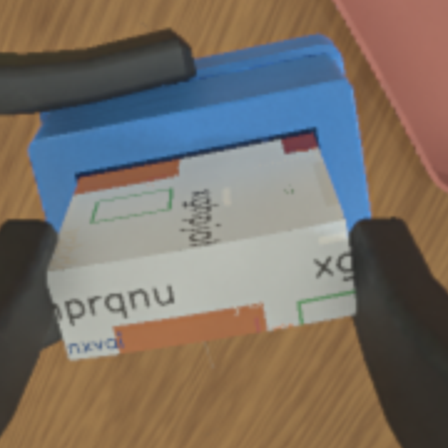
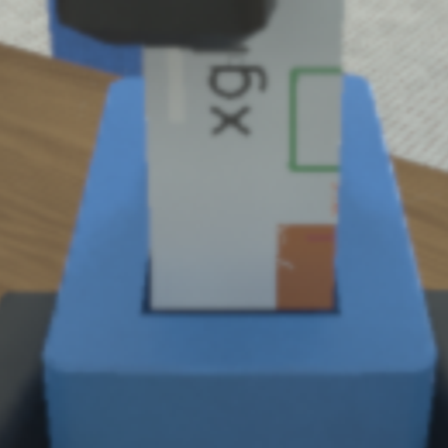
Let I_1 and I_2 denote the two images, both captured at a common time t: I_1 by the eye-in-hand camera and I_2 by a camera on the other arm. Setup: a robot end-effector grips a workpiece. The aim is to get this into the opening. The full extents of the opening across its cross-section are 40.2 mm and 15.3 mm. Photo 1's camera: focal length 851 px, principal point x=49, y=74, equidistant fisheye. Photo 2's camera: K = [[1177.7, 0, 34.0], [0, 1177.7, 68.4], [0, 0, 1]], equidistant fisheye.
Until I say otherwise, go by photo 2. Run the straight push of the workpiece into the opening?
Yes. It's lined up and straight, so slide it straight in.

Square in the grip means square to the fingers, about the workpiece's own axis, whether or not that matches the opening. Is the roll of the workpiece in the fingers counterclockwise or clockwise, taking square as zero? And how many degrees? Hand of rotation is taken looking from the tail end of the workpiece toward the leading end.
Counterclockwise, 11°
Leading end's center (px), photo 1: x=203, y=195
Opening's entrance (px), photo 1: x=203, y=194
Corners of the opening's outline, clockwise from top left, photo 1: x=74, y=173, x=316, y=126, x=330, y=213, x=95, y=255
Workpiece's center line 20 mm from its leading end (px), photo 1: x=203, y=249
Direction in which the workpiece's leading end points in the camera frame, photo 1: [0.17, -0.25, 0.95]
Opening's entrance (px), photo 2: x=240, y=190
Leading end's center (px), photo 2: x=242, y=188
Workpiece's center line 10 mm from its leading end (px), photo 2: x=242, y=86
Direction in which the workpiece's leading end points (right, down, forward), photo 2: [0.08, 0.92, 0.38]
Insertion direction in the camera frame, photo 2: [0.08, 0.92, 0.38]
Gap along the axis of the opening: 0 mm
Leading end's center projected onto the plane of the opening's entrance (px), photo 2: x=242, y=190
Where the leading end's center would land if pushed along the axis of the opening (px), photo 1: x=203, y=194

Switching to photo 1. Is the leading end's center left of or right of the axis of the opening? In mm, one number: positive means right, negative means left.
0

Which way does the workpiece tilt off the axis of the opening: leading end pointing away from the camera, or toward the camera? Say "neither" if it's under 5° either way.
neither
